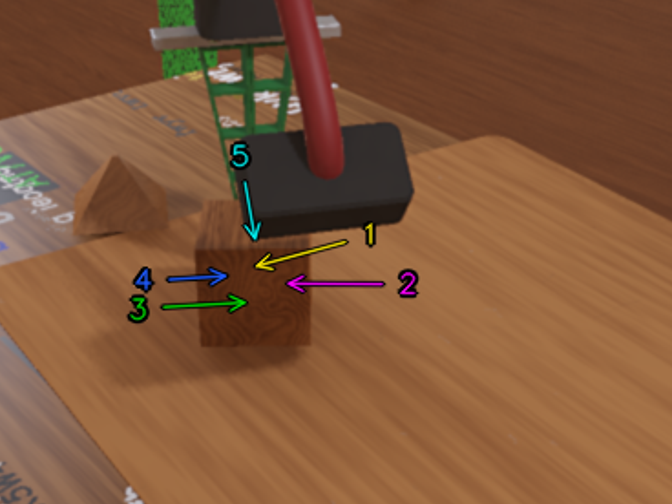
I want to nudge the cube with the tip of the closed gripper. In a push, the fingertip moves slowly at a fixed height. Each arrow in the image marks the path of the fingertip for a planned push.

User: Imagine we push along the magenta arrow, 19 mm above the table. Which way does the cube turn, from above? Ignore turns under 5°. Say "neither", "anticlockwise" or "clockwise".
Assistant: neither
